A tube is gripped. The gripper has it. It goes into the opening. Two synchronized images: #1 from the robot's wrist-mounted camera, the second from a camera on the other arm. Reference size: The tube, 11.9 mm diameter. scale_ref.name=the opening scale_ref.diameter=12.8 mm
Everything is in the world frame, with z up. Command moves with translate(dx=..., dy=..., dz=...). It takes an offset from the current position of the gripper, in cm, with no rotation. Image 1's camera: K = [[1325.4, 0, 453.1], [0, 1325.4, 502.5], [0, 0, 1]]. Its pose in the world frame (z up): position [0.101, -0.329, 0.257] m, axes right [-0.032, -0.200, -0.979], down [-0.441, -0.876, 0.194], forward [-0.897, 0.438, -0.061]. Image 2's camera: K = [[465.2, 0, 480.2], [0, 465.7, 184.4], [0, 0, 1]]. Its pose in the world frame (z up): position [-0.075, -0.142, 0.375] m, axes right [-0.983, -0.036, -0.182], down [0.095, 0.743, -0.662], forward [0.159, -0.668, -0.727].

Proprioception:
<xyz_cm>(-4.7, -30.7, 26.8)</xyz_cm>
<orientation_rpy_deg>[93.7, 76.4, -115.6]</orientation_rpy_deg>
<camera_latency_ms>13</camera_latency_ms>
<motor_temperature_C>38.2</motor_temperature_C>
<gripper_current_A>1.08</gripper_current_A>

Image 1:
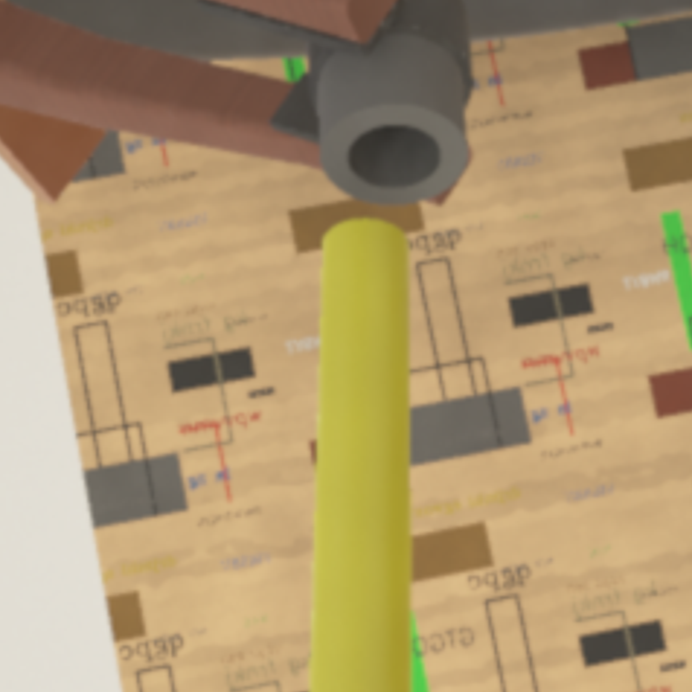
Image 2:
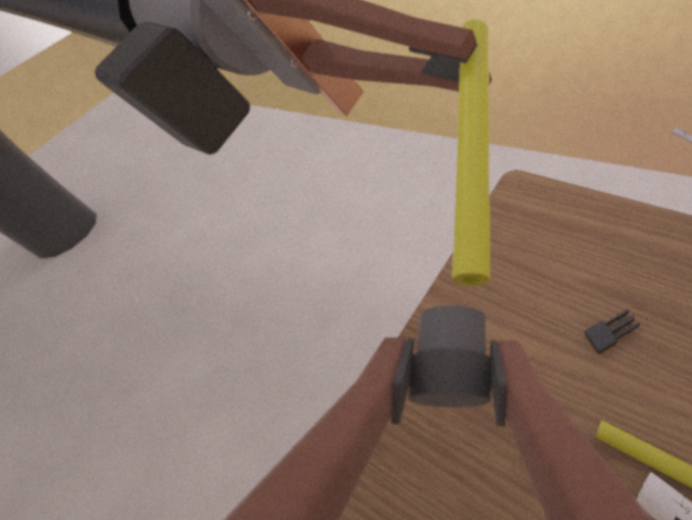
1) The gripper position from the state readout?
(-4.7, -30.7, 26.8)
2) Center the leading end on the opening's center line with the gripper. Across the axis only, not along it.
translate(dx=0.6, dy=-0.1, dz=-0.5)
